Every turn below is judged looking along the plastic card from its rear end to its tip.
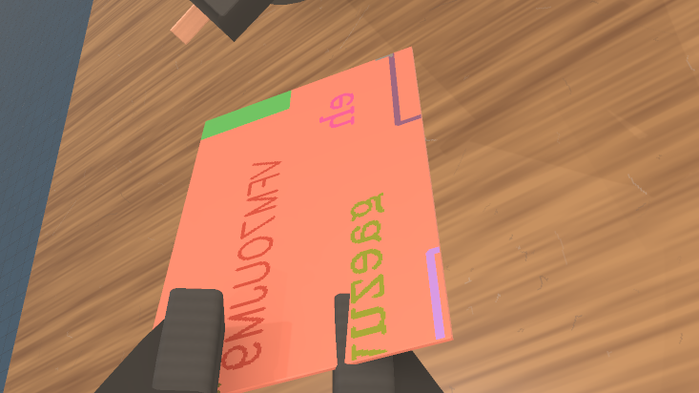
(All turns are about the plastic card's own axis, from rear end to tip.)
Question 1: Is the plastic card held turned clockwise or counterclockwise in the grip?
counterclockwise
